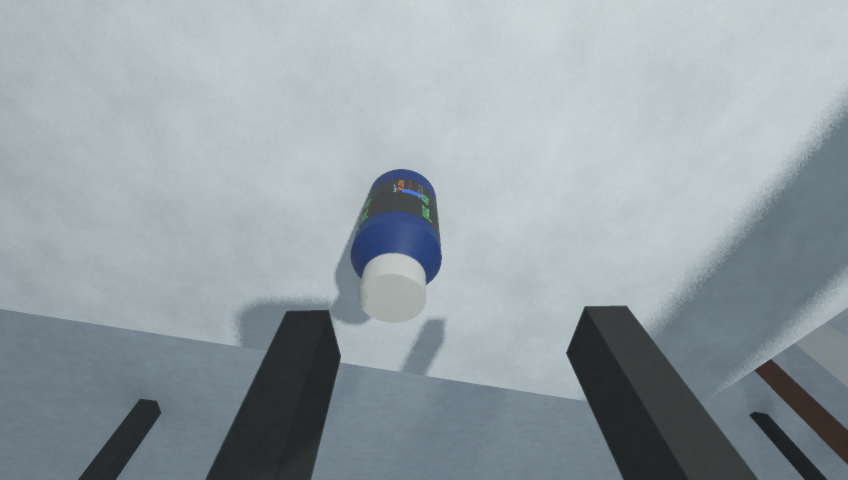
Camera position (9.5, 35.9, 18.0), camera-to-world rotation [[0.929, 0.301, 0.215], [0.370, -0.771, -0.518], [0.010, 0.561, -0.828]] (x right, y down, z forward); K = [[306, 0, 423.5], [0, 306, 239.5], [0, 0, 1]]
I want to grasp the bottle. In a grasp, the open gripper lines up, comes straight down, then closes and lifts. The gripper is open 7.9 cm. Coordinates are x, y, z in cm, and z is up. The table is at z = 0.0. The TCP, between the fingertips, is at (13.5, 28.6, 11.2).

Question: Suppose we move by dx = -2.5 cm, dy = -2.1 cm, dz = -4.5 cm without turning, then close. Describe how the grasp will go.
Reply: It's held firmly, and lifts cleanly.
